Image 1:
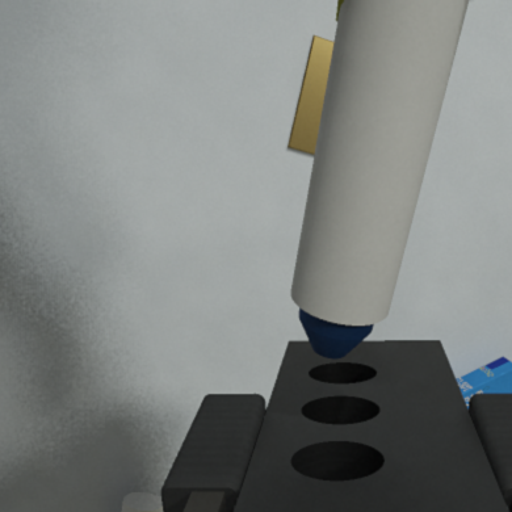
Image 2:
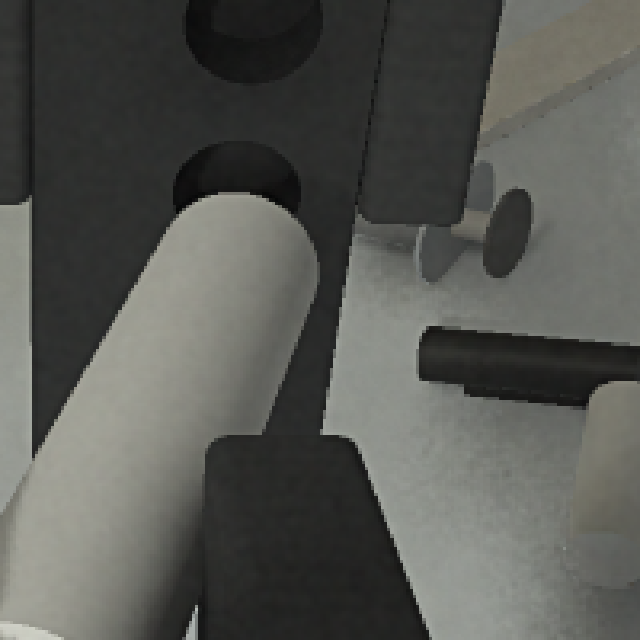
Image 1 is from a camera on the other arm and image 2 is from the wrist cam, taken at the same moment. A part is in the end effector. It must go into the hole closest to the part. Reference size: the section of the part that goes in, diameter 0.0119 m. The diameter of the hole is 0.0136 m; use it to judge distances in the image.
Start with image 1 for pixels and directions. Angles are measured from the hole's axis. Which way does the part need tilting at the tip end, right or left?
Right
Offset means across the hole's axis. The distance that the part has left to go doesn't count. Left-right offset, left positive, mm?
1.7 mm
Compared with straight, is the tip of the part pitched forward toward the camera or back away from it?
The tip is pitched back away from the camera.
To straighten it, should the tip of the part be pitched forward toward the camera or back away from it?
The tip should be pitched forward toward the camera.
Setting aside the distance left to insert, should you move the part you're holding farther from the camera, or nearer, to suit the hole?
Farther
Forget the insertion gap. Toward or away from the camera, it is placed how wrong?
Too much toward the camera
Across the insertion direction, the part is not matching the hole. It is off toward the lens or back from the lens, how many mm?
Toward the lens, 3.6 mm.
